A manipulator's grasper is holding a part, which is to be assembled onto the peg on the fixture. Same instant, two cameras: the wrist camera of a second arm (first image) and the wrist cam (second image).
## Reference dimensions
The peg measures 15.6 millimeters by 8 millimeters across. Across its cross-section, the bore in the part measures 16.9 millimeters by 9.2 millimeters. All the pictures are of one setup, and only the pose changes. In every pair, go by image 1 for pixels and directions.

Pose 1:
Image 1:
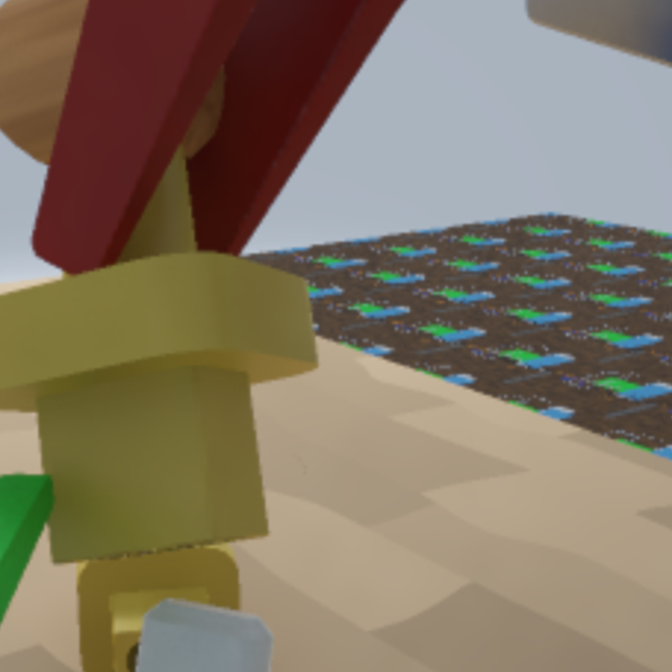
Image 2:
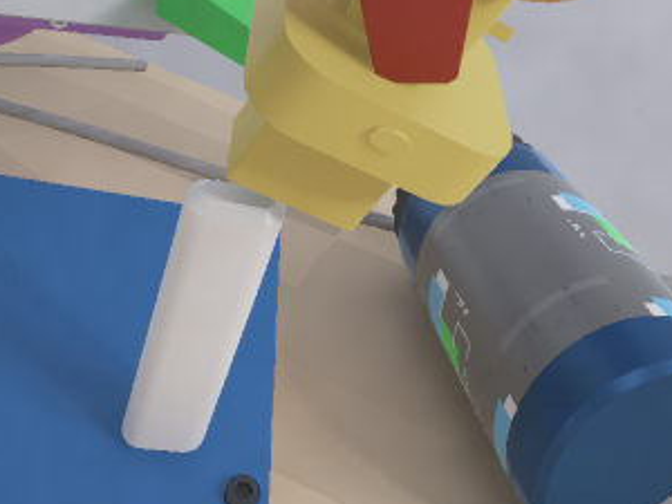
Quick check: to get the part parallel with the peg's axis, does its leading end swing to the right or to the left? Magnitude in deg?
Left, 15°
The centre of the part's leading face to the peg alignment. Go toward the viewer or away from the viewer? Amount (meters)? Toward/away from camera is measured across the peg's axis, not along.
Toward, 0.003 m
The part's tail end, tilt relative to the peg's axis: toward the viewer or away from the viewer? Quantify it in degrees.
Away, 6°
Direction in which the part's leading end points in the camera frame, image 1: [0.13, 0.97, -0.20]

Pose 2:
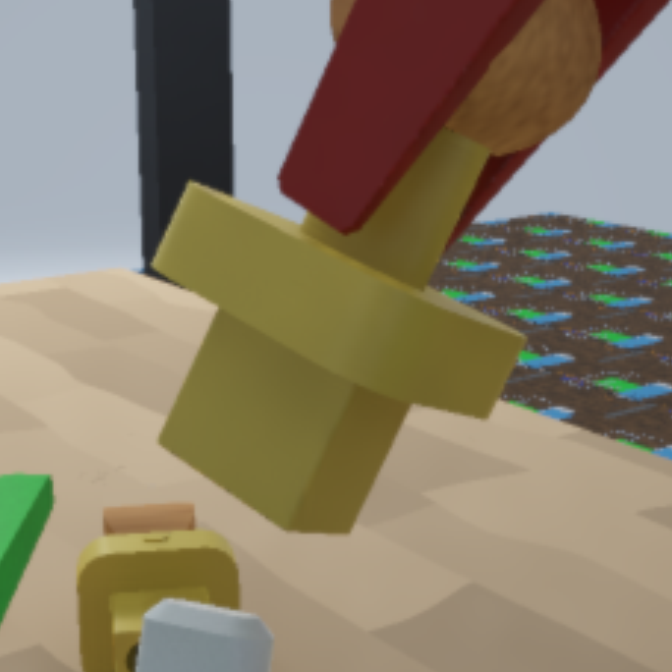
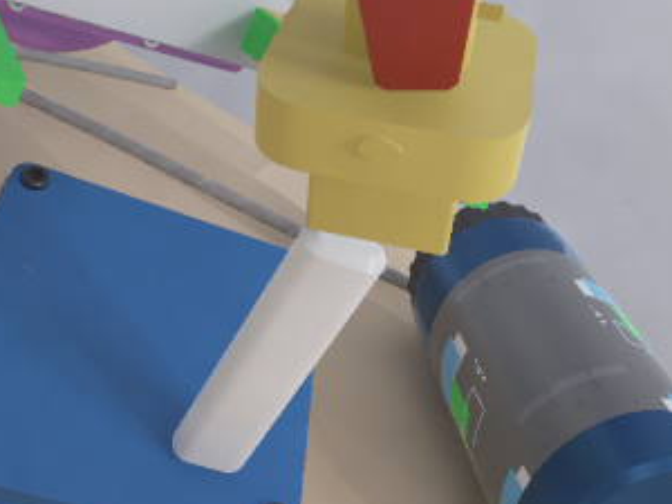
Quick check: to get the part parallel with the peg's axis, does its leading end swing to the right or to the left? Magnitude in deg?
Right, 17°
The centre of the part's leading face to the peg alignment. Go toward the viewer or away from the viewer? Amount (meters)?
Toward, 0.005 m
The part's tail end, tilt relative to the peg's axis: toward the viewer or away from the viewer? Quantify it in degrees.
Toward, 12°
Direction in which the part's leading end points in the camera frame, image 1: [-0.42, 0.90, 0.10]

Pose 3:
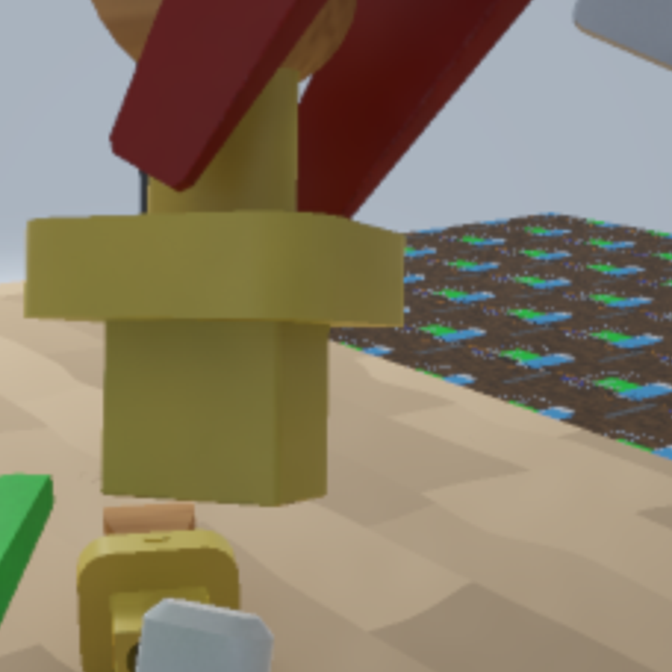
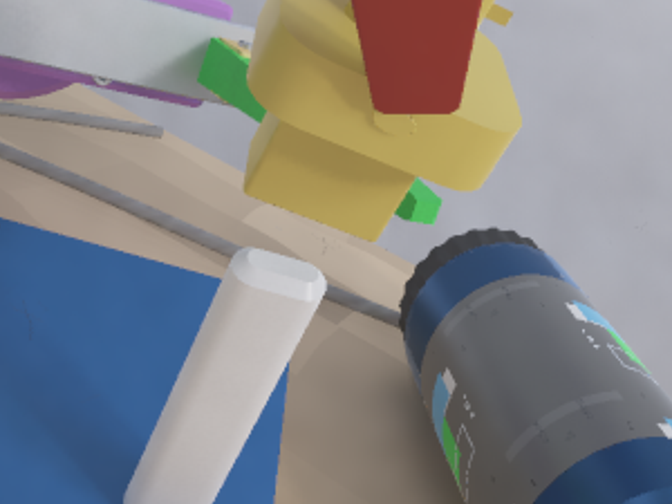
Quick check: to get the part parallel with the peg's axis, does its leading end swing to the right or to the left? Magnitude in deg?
Left, 7°
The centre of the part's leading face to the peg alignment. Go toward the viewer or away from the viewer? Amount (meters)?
Away, 0.003 m
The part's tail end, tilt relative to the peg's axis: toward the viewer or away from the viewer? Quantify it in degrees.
Toward, 3°
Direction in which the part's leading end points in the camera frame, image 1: [-0.02, 1.00, -0.05]

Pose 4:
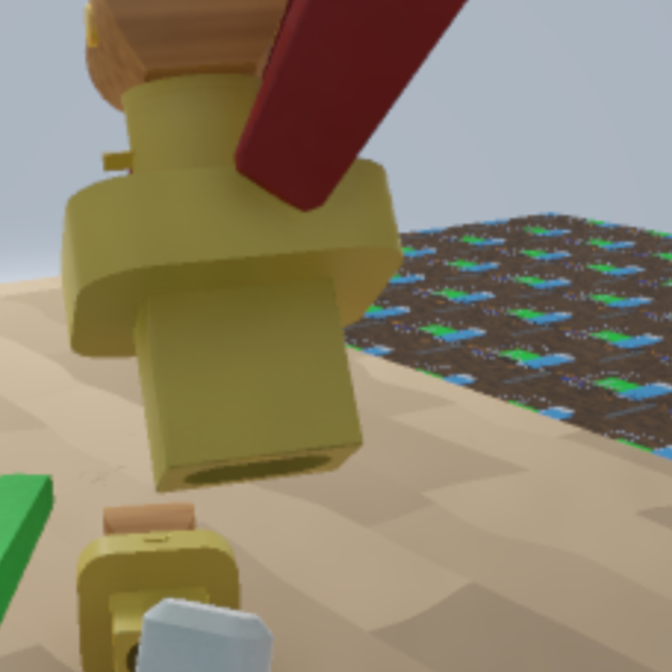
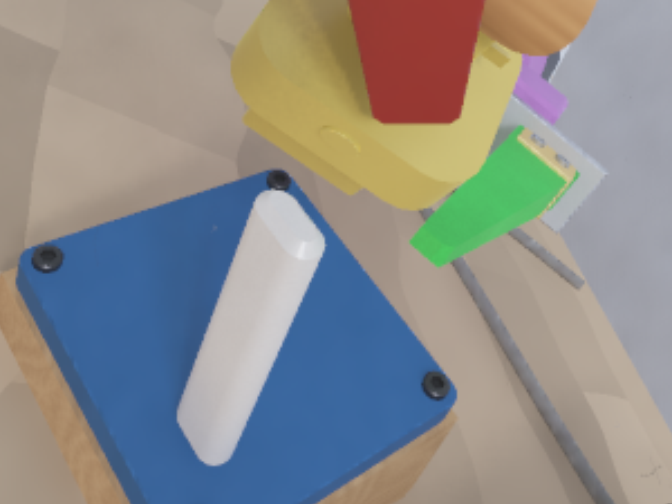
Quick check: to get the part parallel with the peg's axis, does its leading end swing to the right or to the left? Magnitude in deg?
Left, 17°
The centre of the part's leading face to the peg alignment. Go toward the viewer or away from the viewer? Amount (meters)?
Away, 0.003 m
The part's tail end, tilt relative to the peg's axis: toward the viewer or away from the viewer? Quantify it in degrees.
Away, 13°
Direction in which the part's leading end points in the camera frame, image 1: [0.16, 0.94, -0.30]

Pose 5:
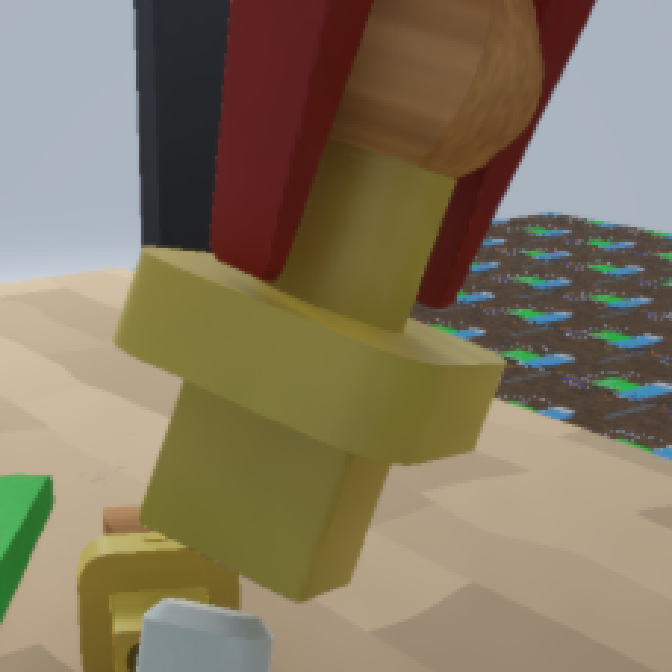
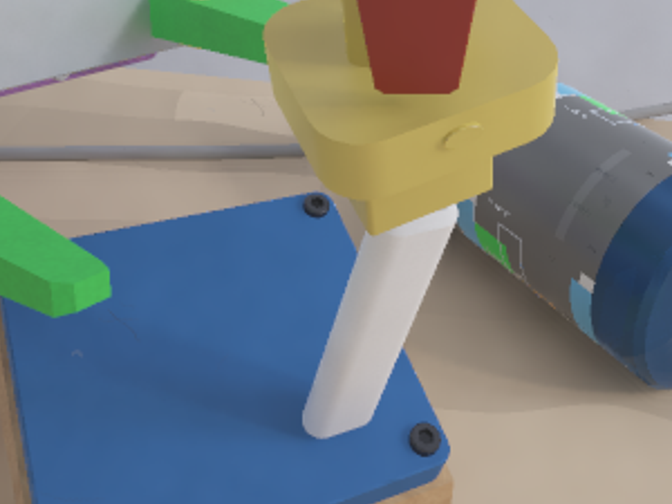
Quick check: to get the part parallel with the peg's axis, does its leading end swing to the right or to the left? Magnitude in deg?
Right, 11°
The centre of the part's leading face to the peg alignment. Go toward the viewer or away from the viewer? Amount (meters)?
Away, 0.001 m
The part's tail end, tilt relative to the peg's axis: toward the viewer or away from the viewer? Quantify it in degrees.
Toward, 13°
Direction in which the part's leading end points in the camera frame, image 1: [-0.31, 0.94, 0.12]

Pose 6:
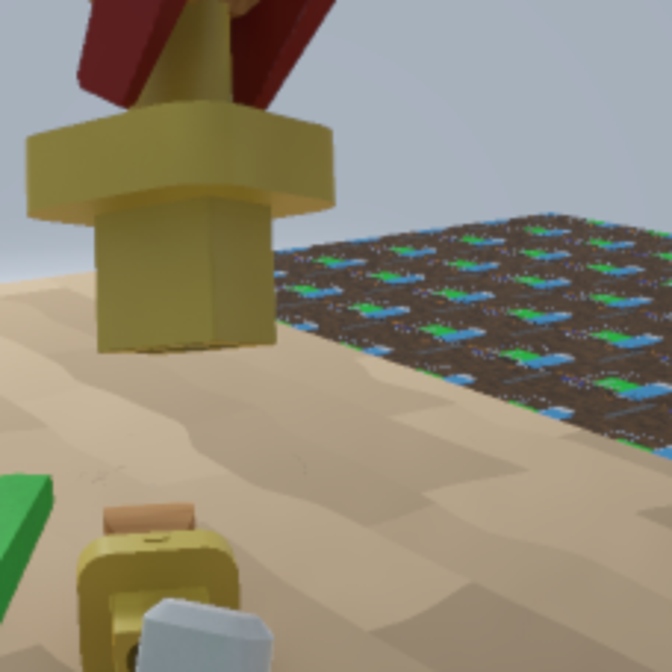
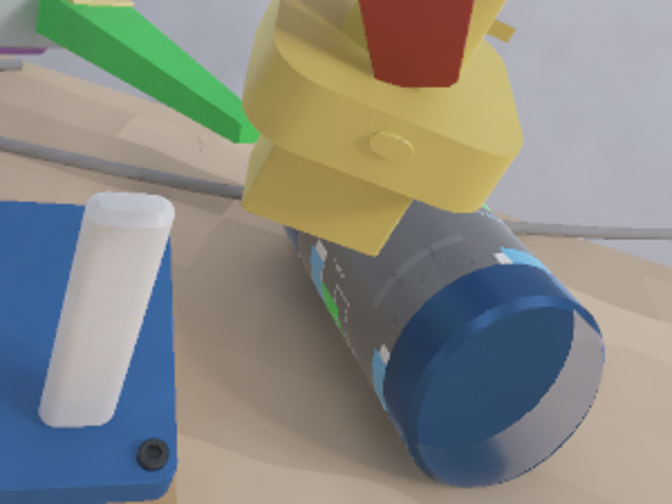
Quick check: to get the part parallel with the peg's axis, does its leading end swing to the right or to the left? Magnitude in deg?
Left, 10°
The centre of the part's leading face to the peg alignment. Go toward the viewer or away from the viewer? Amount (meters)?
Toward, 0.032 m
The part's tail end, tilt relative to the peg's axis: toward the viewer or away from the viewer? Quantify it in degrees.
0°
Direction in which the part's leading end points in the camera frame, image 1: [0.04, 0.99, -0.10]
